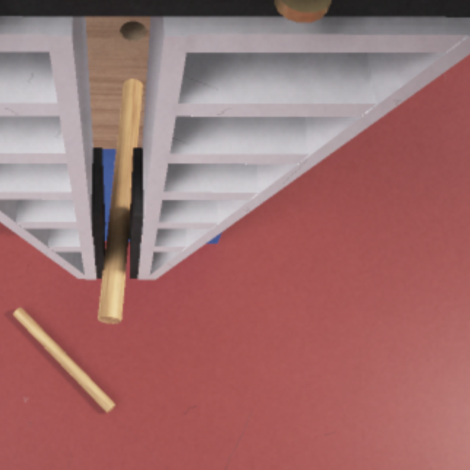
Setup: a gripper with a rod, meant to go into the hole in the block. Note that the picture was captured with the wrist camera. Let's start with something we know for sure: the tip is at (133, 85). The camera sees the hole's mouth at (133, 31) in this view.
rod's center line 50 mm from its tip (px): (114, 267)
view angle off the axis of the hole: 45°
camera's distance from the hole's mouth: 15.0 cm
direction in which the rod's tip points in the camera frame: [0.09, -0.91, 0.40]
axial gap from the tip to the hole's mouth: 7.3 mm
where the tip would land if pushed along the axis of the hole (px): (133, 63)

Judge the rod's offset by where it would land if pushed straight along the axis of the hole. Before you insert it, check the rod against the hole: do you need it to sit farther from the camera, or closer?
Closer

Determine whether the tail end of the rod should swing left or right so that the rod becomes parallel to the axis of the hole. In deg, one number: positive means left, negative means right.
-3

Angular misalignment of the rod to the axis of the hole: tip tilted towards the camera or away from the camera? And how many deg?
0°
